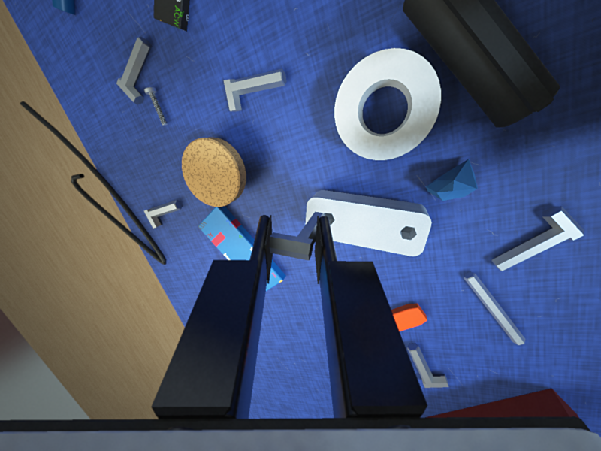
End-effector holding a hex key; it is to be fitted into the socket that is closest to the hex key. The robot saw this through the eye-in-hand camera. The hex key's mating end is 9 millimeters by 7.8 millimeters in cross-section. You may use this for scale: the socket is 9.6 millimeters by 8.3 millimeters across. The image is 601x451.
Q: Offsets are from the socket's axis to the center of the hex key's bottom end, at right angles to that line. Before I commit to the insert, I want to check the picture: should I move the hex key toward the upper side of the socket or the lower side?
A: Move it toward the lower side in the picture.
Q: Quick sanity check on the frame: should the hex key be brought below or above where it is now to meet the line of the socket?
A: Below
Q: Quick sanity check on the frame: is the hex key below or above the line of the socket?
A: Above
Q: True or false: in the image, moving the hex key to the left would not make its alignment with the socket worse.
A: False
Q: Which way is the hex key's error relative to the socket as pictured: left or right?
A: Left
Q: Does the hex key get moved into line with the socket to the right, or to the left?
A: right
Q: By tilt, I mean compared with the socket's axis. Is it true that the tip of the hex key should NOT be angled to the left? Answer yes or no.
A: yes
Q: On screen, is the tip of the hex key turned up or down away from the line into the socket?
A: down
